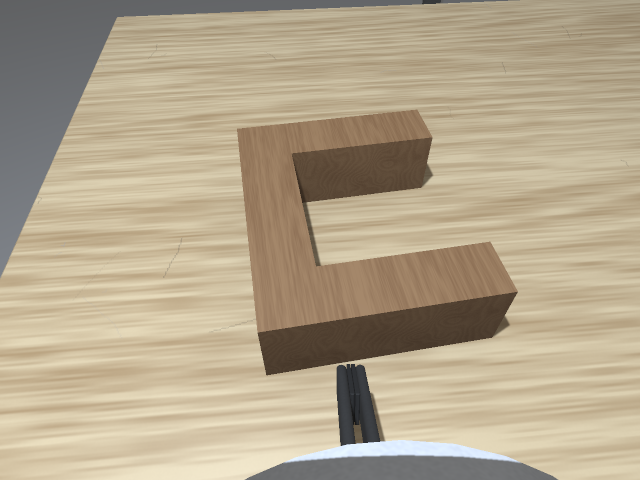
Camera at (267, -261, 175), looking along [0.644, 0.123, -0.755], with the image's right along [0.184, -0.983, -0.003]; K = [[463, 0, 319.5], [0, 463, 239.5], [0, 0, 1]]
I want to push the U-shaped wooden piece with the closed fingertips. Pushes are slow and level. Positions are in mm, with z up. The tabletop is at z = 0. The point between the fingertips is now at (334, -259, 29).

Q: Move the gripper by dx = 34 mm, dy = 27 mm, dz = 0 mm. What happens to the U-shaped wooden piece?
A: It slides, and turns clockwise by about 10° (seen from above).

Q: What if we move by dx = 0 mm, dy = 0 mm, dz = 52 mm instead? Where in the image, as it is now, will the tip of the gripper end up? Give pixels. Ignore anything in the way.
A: (360, 286)
